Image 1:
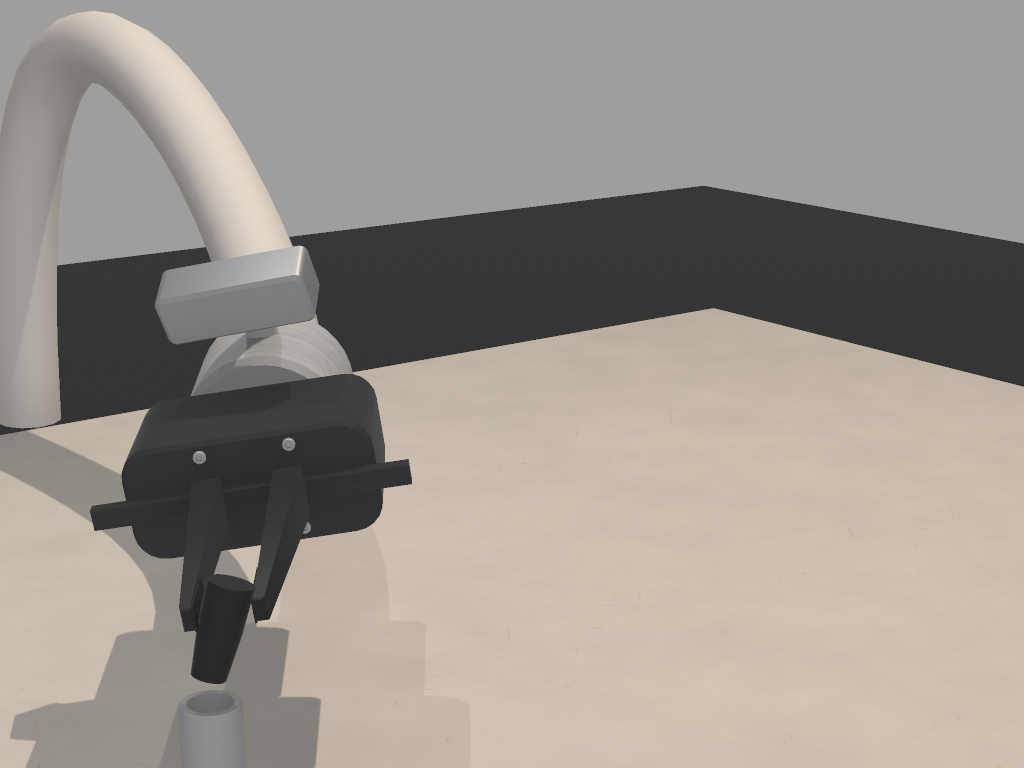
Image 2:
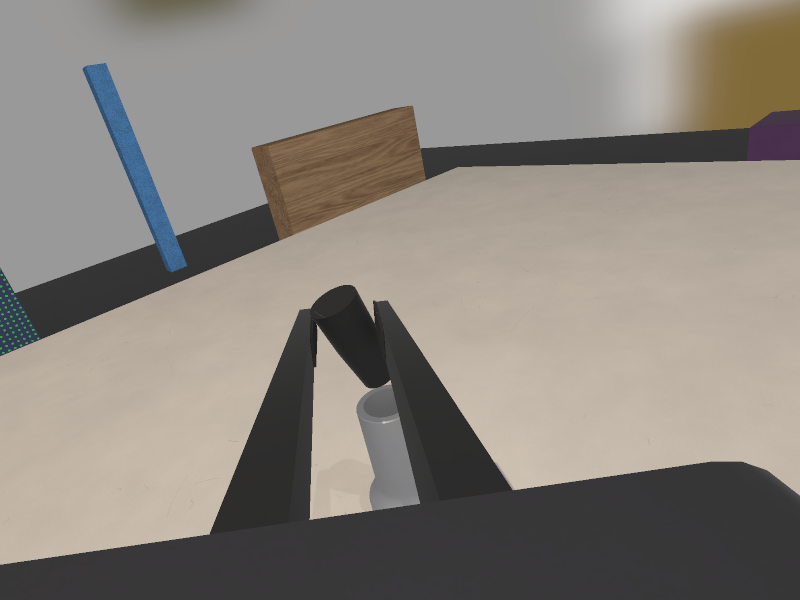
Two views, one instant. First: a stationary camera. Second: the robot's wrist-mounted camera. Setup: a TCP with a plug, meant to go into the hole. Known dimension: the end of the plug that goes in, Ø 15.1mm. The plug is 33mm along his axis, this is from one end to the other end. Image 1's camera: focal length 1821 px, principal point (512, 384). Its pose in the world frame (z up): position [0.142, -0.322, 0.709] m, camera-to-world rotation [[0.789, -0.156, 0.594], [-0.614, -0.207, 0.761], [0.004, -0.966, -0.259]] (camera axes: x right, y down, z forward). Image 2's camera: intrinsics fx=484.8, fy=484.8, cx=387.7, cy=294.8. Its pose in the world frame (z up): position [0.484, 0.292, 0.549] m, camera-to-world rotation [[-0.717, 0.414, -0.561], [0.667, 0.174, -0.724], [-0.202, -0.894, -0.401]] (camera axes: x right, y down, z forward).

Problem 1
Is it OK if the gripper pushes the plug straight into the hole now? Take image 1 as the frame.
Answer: No. Tilt the plug's back end 14.9° to the left and 4.0° nearer to the camera, pivoting on its lower end. Shift the plug 1.9 mm further from the camera. Then slide it straight in.
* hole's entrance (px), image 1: (210, 702)
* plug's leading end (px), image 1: (208, 676)
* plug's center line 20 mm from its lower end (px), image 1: (222, 619)
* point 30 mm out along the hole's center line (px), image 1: (207, 618)
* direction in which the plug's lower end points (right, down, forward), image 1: [-0.25, 0.96, 0.14]
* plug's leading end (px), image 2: (379, 374)
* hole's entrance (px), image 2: (386, 402)
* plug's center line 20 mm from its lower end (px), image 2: (352, 332)
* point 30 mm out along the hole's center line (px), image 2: (366, 326)
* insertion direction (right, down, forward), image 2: [0.20, 0.89, 0.40]
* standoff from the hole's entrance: 10.1 mm
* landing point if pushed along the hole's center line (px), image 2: (385, 399)
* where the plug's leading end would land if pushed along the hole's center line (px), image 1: (209, 705)
